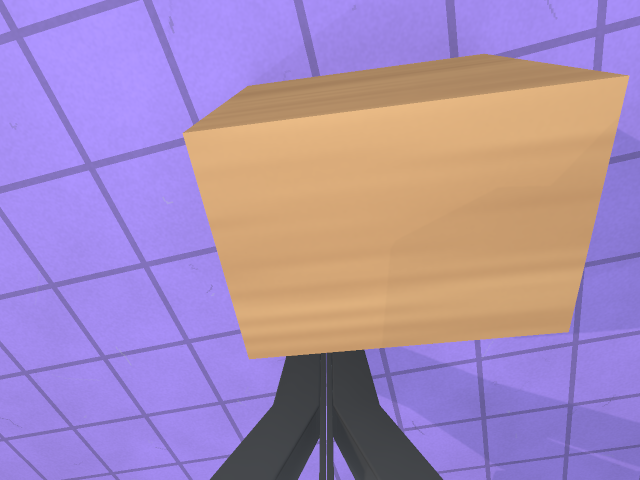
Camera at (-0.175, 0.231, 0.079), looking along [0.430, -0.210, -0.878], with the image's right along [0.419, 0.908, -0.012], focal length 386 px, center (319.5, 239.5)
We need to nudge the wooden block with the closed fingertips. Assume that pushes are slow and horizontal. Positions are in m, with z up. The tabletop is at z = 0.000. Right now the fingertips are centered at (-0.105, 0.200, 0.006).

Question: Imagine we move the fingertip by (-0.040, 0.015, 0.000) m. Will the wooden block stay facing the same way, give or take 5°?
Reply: No.
